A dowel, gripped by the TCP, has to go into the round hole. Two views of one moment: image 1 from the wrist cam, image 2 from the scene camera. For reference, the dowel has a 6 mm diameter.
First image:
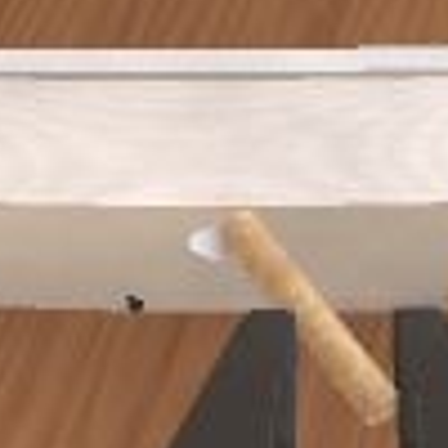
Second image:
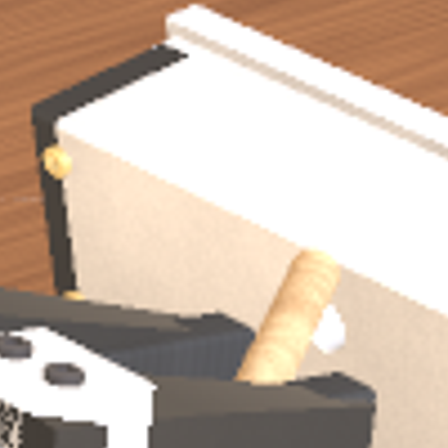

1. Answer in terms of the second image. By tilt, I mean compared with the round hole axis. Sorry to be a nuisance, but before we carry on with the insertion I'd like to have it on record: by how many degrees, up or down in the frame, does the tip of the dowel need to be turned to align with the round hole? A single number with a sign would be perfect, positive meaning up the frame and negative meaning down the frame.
-20°

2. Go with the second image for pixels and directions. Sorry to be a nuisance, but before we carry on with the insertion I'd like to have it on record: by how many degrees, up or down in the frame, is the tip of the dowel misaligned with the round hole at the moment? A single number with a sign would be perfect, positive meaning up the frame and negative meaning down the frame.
+20°

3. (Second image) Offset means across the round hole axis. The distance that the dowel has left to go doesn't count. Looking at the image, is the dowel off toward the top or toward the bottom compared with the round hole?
It's off toward the top of the image.

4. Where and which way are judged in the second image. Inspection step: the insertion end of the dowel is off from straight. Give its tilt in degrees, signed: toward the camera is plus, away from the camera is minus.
-27°

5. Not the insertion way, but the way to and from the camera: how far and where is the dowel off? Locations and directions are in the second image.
10.4 mm too close to the camera
